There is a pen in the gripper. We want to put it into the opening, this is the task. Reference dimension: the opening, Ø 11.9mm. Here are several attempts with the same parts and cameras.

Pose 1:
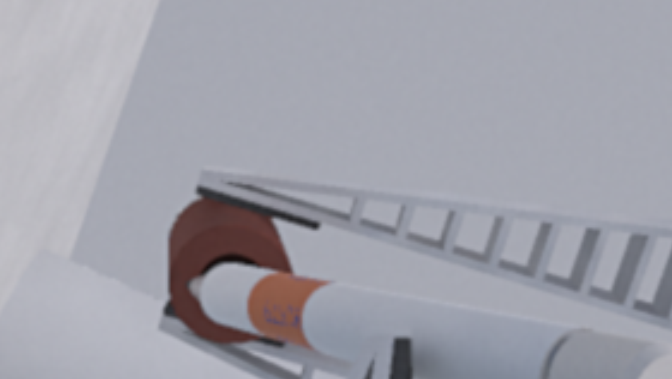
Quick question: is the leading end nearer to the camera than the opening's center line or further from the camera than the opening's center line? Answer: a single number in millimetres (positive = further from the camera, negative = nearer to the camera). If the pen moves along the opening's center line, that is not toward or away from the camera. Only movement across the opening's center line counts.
-1.9

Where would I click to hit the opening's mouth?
(232, 286)

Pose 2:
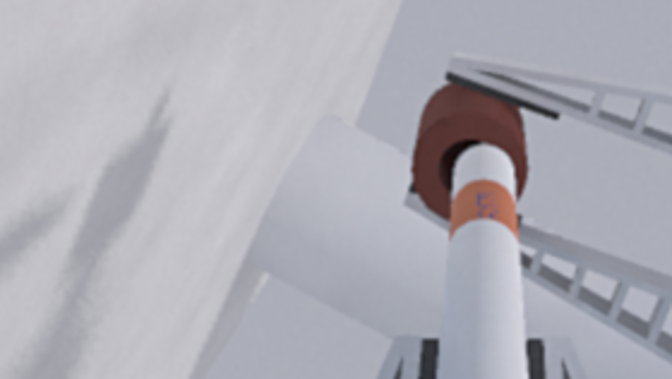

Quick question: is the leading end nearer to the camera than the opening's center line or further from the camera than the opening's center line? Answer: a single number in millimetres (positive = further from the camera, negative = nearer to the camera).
-7.2

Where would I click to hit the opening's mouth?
(469, 170)

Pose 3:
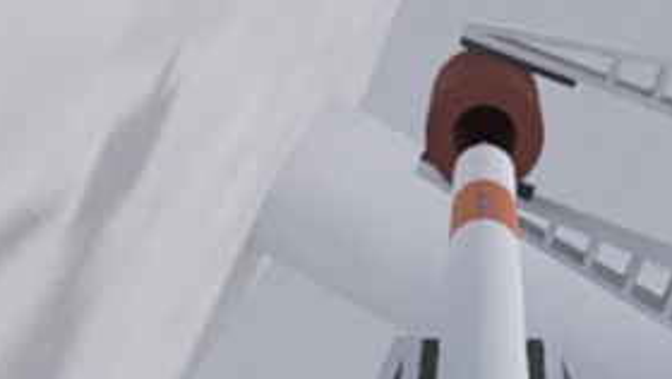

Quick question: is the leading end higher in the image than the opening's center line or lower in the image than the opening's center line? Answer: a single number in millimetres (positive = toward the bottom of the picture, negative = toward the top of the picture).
0.0

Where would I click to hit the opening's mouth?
(484, 136)

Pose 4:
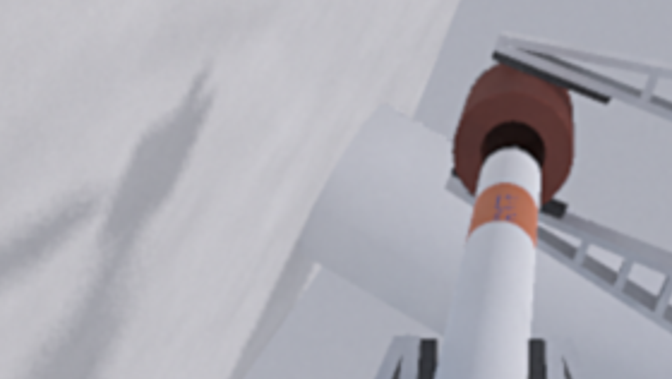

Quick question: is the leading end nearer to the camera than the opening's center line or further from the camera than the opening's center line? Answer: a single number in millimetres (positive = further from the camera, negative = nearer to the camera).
-0.8

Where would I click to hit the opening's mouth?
(512, 153)

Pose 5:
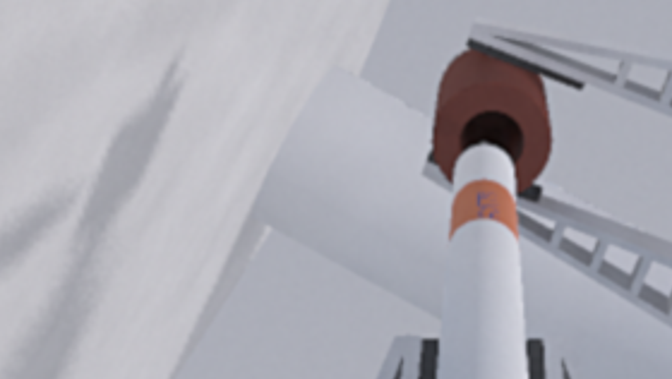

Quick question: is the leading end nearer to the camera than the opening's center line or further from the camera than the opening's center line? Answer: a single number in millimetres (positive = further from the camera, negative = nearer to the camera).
-0.7

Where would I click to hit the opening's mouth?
(491, 142)
